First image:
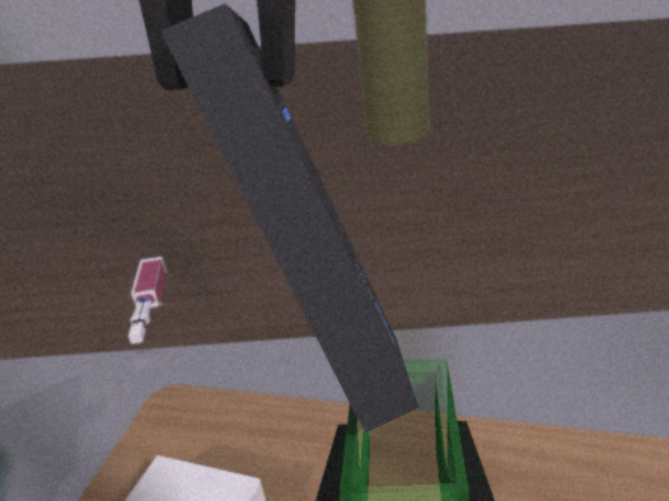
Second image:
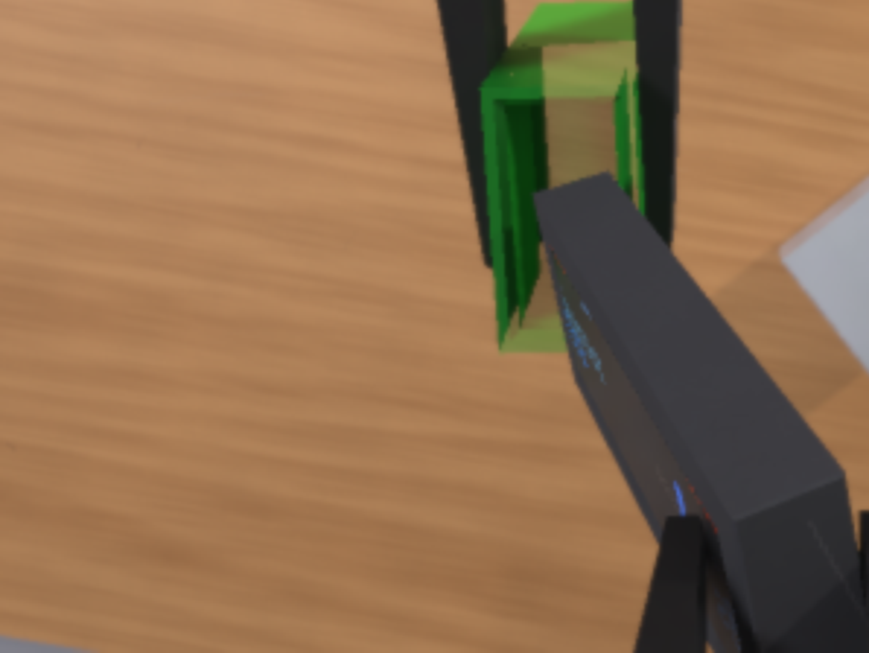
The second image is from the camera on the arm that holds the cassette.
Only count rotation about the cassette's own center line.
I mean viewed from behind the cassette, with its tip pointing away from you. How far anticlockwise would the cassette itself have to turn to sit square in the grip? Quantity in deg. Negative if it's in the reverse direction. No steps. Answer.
-8
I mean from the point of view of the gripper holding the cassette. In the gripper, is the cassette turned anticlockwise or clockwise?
anticlockwise
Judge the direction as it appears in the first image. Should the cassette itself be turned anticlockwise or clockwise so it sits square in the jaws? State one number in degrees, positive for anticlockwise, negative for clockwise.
-8
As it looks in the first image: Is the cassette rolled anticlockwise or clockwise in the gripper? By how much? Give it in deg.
anticlockwise, 8°
